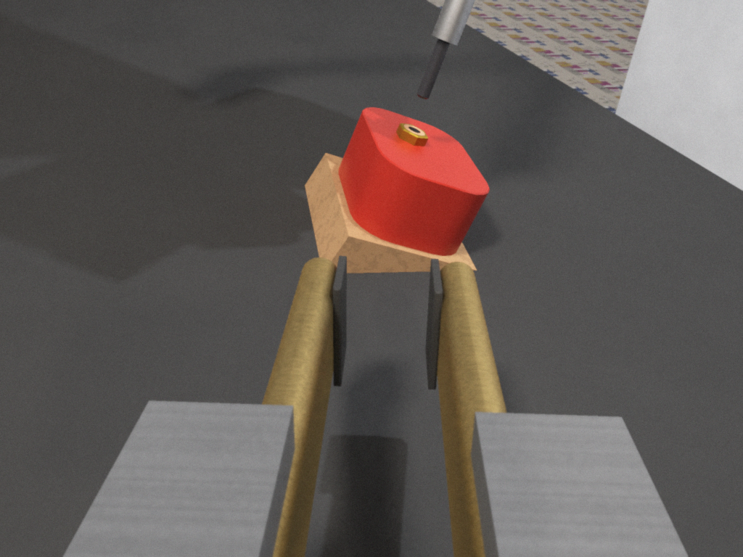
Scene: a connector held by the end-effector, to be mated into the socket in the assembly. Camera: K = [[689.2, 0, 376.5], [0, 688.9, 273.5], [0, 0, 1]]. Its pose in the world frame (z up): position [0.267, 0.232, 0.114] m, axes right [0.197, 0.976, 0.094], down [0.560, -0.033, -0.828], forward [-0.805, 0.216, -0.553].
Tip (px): (421, 97)
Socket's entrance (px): (414, 130)
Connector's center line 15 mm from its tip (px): (440, 49)
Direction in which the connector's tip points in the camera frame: [-0.35, 0.86, 0.37]
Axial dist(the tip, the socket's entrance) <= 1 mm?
No
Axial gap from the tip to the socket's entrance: 10 mm
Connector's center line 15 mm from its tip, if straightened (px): (442, 51)
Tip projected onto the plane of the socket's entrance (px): (408, 127)
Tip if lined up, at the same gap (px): (428, 100)
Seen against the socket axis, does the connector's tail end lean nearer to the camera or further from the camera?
Further
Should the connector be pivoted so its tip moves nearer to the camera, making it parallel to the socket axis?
No
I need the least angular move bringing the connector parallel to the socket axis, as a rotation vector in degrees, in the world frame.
[0, 6, -2]
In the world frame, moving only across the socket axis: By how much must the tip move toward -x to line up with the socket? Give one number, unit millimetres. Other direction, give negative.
-1
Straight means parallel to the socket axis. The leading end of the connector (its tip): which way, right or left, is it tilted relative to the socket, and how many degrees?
Right, 3°
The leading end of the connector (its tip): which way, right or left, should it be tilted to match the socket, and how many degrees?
Left, 3°
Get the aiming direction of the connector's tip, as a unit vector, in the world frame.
[0.11, -0.29, -0.95]
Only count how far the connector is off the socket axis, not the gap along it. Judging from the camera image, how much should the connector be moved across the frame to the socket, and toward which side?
2 mm toward the right
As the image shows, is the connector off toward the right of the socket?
No
